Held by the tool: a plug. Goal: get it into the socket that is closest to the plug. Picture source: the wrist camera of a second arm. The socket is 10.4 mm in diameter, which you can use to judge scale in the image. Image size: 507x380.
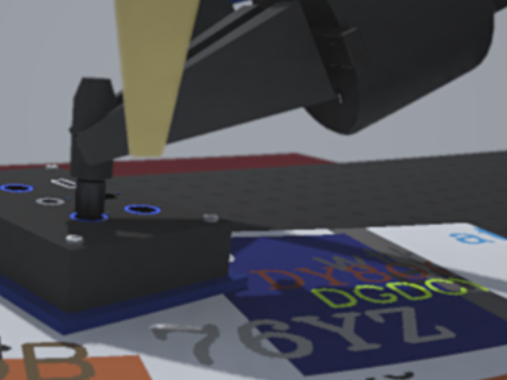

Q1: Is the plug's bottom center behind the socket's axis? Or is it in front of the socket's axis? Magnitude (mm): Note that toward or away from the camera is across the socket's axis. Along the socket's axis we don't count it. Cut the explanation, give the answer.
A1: 0.0 mm

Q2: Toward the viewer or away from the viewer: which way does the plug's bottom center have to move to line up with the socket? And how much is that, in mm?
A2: 0.0 mm

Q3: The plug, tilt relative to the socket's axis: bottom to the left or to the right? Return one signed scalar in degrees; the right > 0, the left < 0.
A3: 0
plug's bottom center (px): (89, 216)
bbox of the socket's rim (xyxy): [73, 213, 104, 220]
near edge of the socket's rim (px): (88, 220)
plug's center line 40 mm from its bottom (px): (95, 97)
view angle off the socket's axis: 76°
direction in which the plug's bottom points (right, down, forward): [-0.07, 0.99, 0.10]

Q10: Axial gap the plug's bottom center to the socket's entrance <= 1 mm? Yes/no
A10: yes
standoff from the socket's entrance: 0.2 mm
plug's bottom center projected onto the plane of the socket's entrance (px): (89, 216)
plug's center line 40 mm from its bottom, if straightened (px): (95, 97)
